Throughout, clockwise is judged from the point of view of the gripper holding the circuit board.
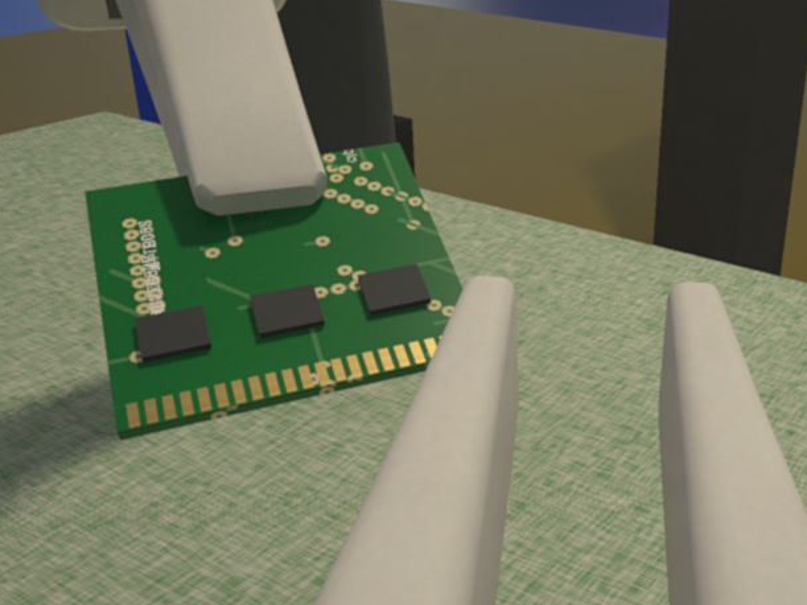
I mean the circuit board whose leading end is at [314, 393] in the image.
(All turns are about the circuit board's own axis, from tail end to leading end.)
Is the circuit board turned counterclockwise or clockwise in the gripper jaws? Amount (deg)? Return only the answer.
clockwise, 4.8 deg

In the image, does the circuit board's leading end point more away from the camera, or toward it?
toward

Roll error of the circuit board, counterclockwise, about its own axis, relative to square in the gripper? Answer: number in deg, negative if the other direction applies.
-4.8
